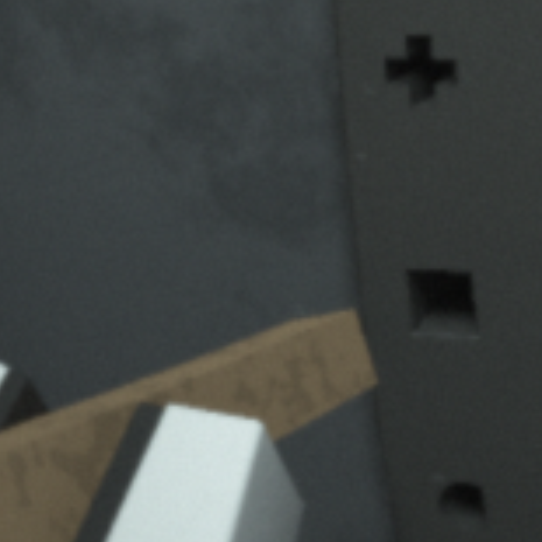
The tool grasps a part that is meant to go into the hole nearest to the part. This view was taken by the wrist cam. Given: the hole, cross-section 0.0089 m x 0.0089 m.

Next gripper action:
Swing the part's back end 7° right and 6° down in the image, pivoting on its tip. Roll it 16° clockwise, as seen from its back end. Move the part 5.0 mm right and 2.3 mm down in the image. Then push it straight in.

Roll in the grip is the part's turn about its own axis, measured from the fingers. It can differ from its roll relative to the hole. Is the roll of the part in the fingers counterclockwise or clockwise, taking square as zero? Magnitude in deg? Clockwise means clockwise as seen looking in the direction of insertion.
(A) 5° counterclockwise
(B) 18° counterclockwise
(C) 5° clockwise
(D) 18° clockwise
B

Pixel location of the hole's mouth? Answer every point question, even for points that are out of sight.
(441, 303)

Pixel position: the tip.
(336, 350)

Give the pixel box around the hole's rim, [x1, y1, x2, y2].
[405, 270, 477, 336]

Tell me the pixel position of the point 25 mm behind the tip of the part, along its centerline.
(212, 409)

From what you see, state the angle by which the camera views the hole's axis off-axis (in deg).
27

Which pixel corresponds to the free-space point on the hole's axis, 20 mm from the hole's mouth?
(392, 360)

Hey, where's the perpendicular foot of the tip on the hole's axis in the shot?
(379, 374)

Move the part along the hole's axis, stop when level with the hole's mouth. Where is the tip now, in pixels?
(403, 283)

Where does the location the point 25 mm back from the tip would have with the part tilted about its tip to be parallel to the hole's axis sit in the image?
(243, 442)
